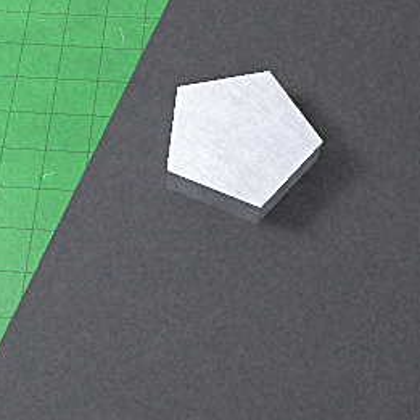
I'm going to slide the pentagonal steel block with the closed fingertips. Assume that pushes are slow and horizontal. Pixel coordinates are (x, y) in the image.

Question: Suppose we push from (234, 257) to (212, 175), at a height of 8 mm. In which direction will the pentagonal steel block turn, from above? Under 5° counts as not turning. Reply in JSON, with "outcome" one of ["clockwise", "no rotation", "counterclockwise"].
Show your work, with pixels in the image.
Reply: In the image, it goes mostly up.
The center of mass is at (238, 143).
The push's line passes left of the center of mass.
Pushing up, left of the center of mass, turns it clockwise.
Answer: {"outcome": "clockwise"}
